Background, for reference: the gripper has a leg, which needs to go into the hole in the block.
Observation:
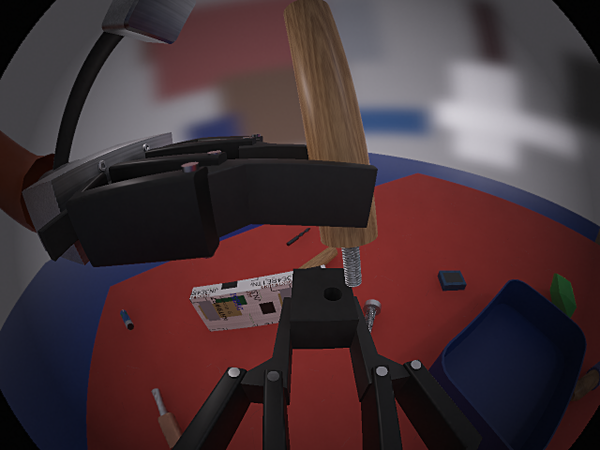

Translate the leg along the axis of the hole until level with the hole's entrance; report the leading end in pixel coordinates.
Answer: [351, 293]
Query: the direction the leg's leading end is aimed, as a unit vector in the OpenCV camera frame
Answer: [0.17, 0.93, 0.31]
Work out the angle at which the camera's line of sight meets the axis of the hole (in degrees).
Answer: 44 degrees
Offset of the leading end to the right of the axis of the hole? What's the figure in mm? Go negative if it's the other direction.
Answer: 9.1
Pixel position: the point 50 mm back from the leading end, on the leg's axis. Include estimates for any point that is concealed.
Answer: [341, 173]
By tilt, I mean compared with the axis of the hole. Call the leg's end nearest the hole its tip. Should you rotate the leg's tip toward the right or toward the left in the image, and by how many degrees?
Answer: Toward the left, 12°
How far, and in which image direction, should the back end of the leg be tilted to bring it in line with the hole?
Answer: 12° to the right
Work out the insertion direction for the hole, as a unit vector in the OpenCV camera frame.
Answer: [0.00, 0.87, 0.50]
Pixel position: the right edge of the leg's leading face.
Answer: [361, 282]
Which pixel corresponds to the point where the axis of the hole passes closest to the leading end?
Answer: [334, 283]
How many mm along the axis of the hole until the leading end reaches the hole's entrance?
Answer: 7.2 mm
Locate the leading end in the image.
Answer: [353, 282]
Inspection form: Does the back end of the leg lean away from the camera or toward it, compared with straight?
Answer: The back end leans 9° away from the camera.
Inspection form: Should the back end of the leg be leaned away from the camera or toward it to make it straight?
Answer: The back end should be leaned 9° toward the camera.
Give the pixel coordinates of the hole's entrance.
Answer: [332, 293]
